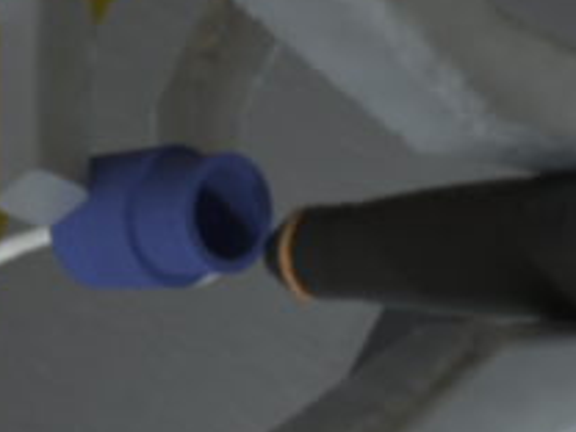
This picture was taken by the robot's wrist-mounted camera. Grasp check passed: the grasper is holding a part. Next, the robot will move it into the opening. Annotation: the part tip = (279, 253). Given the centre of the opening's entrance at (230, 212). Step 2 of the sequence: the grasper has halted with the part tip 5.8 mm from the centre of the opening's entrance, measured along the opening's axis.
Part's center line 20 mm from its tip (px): (428, 249)
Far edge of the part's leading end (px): (295, 252)
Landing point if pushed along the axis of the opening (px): (242, 254)
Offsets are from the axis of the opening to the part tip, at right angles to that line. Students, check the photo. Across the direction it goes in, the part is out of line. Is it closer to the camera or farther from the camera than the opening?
Farther
